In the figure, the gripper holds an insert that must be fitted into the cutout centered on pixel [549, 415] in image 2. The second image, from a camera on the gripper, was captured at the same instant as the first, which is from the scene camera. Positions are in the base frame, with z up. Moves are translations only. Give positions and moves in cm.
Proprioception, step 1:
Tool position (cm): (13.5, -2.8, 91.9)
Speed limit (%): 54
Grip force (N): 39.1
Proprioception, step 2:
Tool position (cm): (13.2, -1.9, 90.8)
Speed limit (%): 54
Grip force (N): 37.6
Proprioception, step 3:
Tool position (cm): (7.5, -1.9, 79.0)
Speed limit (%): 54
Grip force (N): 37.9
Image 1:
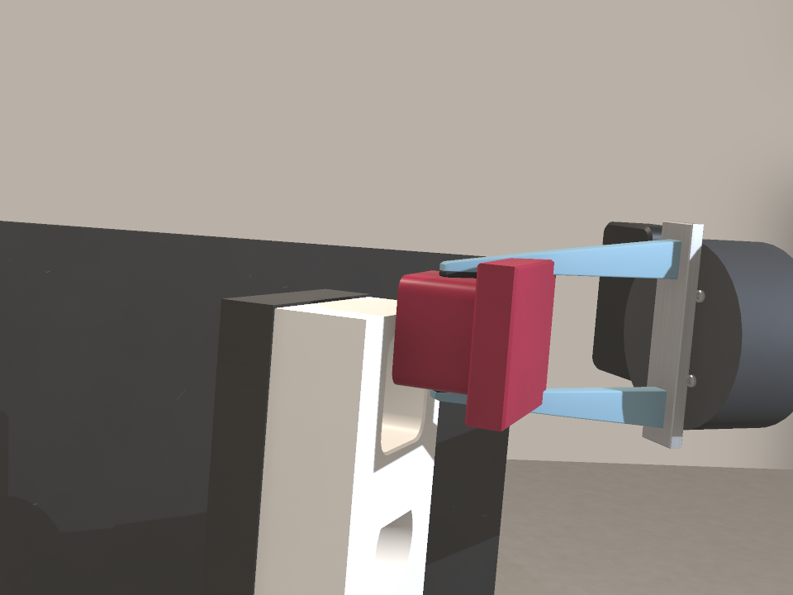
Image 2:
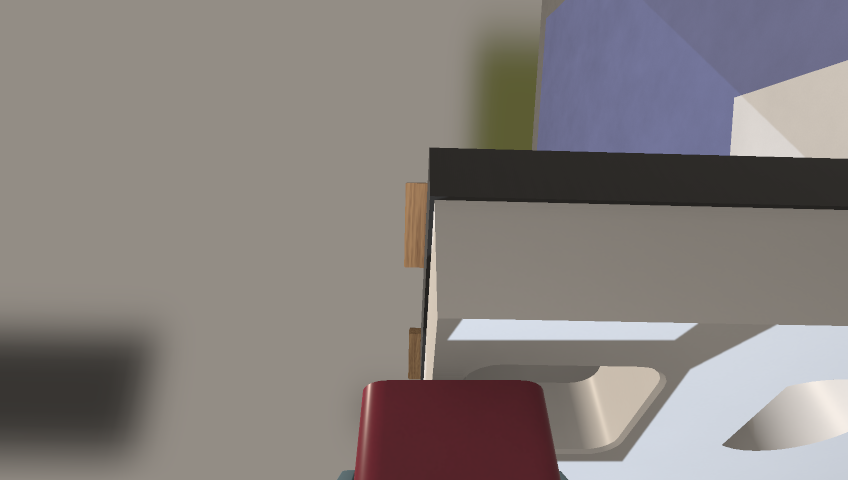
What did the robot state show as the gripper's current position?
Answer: (7.5, -1.9, 79.0)
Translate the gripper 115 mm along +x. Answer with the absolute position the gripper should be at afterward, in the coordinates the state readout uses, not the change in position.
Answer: (19.0, -1.9, 79.0)
